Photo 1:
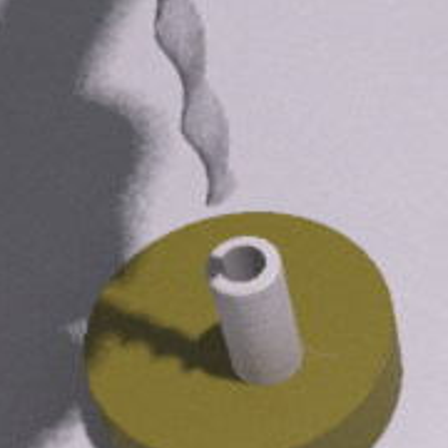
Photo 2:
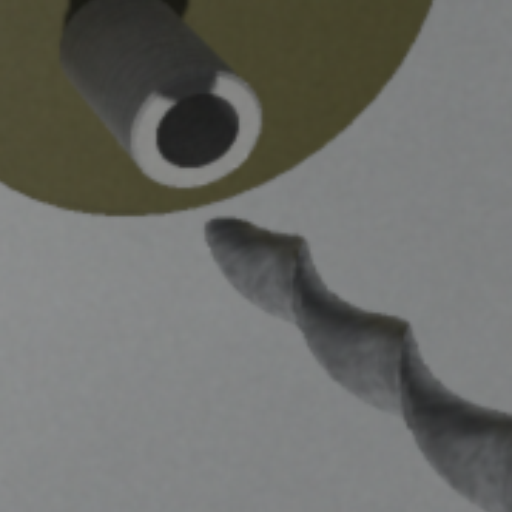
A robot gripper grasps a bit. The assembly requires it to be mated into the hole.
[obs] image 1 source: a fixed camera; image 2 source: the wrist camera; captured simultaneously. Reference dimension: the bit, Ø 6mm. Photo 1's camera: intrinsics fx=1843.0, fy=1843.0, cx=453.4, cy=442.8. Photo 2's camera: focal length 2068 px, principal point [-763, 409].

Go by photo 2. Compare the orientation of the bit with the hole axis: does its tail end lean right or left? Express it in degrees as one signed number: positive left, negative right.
-4

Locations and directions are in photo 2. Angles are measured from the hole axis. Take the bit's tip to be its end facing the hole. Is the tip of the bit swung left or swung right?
It's swung left.

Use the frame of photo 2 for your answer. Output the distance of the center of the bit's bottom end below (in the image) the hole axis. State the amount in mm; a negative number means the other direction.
+1.5

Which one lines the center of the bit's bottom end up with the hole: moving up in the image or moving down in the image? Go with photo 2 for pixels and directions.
up

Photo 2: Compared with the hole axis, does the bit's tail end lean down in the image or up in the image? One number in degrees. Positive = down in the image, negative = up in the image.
-2

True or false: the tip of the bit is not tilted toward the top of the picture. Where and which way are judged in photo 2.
True
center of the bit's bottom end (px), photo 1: [221, 192]
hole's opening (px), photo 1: [242, 263]
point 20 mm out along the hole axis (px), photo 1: [216, 168]
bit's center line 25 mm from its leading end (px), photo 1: [182, 44]
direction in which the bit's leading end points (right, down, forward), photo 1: [0.10, 0.62, 0.78]
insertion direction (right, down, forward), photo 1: [0.08, 0.55, 0.83]
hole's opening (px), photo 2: [197, 131]
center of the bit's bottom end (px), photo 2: [237, 236]
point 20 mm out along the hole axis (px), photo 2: [284, 227]
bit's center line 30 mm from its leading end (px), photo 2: [438, 409]
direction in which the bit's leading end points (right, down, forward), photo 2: [-0.01, -0.45, 0.89]
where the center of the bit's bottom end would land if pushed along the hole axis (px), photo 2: [161, 146]
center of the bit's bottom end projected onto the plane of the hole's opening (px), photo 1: [245, 280]
